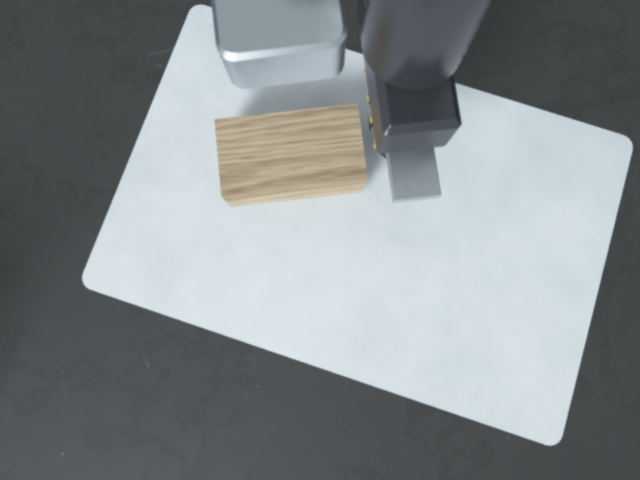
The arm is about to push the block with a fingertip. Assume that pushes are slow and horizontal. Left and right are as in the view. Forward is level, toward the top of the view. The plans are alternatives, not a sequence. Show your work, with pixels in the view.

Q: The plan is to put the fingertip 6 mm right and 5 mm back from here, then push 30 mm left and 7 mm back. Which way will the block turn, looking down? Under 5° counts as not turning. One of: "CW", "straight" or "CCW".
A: Center of mass: (291, 157)
Path: (391, 135) to (344, 146)
The line of the push goes through the center of mass.
That leaves almost no lever to turn it.
Answer: straight

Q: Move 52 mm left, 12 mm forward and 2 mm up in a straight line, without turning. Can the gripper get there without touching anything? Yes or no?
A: Path of the gripper's tip: (382, 127) to (301, 107)
Height above the table: 14 mm to 17 mm
After 9 mm, a finger hits the block at (356, 126).
Answer: No

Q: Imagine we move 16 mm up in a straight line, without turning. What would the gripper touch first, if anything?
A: Path of the gripper's tip: (382, 127) to (386, 117)
Height above the table: 14 mm to 30 mm
Nothing is in the way.
Answer: Nothing

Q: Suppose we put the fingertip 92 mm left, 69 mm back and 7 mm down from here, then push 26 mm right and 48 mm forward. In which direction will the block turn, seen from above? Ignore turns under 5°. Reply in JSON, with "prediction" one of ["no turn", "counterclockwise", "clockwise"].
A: Center of mass: (291, 157)
Path: (237, 236) to (279, 162)
Looking along the push, its line passes 7 mm left of the center of mass.
Pushing on the left turns it clockwise.
Answer: {"prediction": "clockwise"}

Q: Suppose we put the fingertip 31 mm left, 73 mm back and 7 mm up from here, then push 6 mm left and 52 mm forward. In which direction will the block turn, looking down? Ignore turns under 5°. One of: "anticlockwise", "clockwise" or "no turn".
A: Center of mass: (291, 157)
Path: (335, 239) to (325, 156)
Looking along the push, its line passes 21 mm right of the center of mass.
Pushing on the right turns it counterclockwise.
Answer: anticlockwise

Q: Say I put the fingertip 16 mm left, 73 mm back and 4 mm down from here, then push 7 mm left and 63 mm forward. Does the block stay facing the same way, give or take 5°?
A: Center of mass: (291, 157)
Path: (358, 242) to (345, 144)
Looking along the push, its line passes 35 mm right of the center of mass.
Pushing on the right turns it counterclockwise.
Answer: No.

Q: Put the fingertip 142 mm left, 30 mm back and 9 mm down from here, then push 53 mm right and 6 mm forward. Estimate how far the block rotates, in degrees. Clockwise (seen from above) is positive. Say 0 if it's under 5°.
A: Center of mass: (291, 157)
Path: (161, 176) to (244, 167)
The line of the push goes through the center of mass.
That leaves almost no lever to turn it.
Answer: 0

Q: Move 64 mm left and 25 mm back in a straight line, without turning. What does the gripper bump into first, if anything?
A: Path of the gripper's tip: (382, 127) to (282, 164)
Height above the table: 14 mm to 14 mm
After 9 mm, a finger hits the block at (357, 134).
Answer: The block
